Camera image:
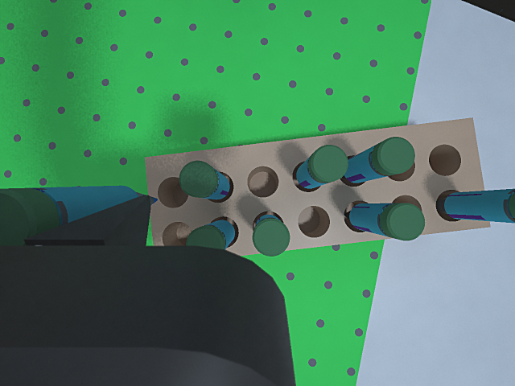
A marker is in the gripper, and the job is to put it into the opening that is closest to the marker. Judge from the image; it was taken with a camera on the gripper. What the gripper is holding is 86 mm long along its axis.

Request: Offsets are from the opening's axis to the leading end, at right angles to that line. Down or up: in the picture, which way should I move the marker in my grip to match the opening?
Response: up

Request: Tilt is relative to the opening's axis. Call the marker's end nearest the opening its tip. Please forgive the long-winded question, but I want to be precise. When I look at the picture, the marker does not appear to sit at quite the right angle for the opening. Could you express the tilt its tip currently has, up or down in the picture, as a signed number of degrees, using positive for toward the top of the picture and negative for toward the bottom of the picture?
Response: +5°

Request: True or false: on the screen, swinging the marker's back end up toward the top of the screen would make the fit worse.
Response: False
